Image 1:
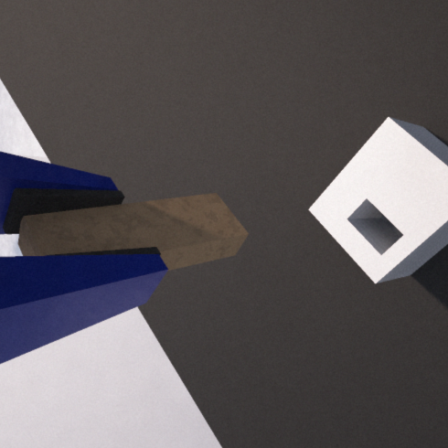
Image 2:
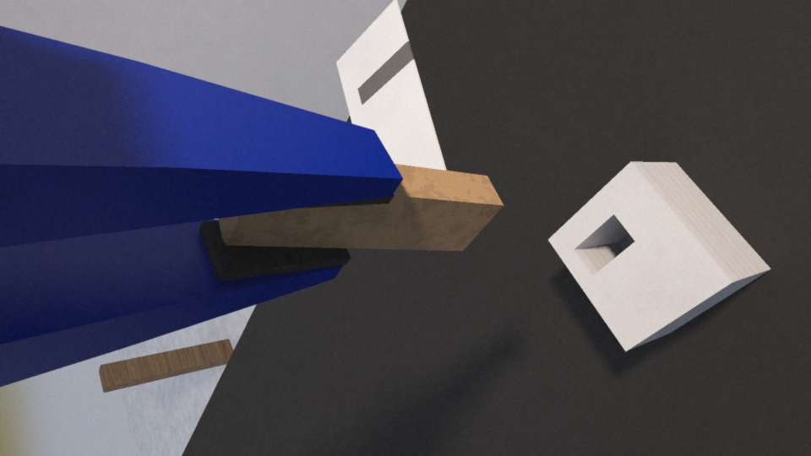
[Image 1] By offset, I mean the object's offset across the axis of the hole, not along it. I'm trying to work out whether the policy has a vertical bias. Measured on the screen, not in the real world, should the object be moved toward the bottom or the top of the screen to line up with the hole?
Bottom

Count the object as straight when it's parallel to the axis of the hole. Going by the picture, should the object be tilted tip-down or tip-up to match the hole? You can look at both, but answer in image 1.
tip-down

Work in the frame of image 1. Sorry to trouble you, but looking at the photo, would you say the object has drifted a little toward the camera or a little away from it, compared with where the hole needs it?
away

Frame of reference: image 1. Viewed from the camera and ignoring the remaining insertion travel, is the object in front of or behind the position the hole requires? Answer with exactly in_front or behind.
behind

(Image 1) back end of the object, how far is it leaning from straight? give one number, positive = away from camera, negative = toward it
+6°

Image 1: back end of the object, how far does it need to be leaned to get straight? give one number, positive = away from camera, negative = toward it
-6°

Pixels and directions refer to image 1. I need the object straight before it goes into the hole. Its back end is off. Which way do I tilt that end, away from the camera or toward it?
Toward the camera.
